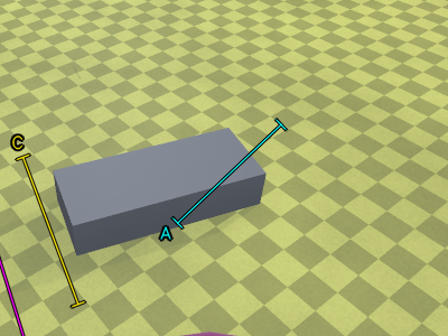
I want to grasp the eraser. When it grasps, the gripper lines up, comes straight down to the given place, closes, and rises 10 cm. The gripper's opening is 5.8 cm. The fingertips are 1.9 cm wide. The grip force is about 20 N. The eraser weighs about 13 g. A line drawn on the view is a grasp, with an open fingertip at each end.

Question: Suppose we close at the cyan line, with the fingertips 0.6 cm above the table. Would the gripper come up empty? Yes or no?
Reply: Yes
